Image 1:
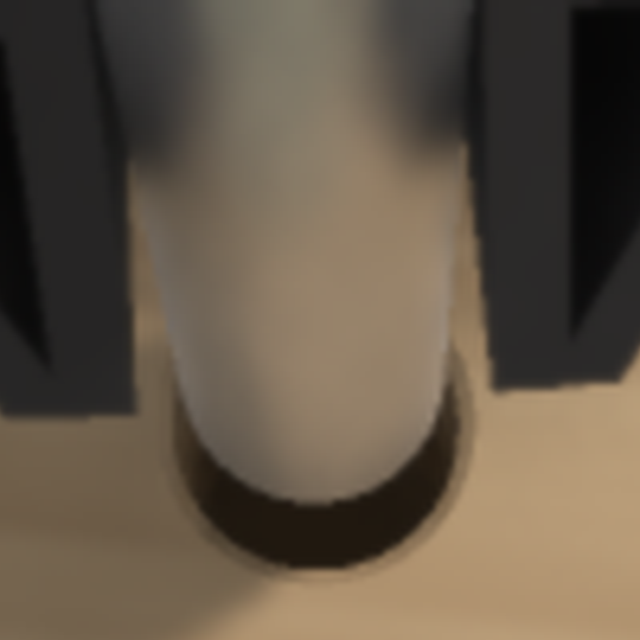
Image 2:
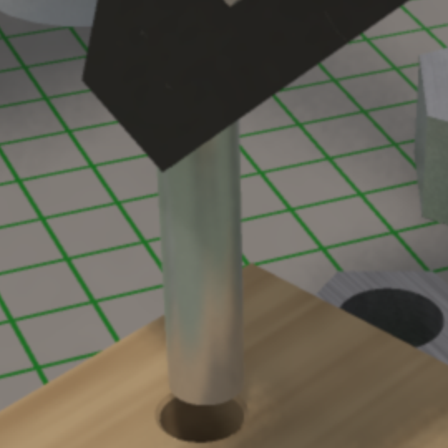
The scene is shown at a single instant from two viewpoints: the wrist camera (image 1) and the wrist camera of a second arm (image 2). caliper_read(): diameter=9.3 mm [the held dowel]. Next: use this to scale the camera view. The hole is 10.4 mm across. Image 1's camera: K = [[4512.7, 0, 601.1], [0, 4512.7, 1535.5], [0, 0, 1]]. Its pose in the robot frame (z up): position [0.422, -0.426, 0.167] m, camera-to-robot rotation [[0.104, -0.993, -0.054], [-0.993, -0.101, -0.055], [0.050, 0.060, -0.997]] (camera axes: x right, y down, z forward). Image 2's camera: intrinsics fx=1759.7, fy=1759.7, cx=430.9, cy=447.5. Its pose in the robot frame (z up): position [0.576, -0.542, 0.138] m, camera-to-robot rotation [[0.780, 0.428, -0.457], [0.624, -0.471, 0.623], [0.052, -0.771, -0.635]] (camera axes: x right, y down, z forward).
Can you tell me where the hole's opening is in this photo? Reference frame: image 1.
(315, 423)
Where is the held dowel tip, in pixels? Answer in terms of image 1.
(312, 368)
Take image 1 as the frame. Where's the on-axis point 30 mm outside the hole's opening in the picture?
(301, 234)
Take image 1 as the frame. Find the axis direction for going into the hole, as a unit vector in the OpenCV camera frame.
[-0.05, -0.06, 1.00]
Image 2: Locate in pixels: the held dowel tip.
(206, 381)
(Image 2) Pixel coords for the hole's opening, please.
(201, 413)
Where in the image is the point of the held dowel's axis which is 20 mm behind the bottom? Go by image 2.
(201, 243)
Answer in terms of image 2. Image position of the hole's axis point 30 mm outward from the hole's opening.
(193, 205)
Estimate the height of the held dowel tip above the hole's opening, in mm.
5.3
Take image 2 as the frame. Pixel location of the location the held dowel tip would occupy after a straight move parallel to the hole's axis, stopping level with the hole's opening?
(207, 415)
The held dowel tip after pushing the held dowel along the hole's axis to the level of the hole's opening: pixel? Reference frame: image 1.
(314, 397)
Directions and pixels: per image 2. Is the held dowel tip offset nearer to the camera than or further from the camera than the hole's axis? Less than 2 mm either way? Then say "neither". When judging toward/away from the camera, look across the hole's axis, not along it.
neither
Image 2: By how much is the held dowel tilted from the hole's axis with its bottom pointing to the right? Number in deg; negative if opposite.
0.0
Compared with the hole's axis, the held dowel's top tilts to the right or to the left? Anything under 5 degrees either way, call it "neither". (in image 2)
neither
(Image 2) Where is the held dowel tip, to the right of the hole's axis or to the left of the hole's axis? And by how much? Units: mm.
0.7 mm right
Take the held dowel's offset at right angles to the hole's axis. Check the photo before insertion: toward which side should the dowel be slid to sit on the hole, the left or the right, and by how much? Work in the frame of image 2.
The left, 0.7 mm
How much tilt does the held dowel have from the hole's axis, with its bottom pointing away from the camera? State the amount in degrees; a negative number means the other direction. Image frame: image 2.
0.0
